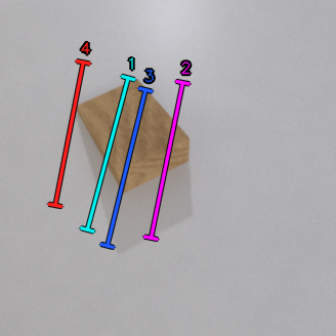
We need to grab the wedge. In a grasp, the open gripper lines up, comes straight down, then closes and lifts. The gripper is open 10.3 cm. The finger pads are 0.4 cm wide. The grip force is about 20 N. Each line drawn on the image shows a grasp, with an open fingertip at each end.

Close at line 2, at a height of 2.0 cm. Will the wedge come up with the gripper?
No.
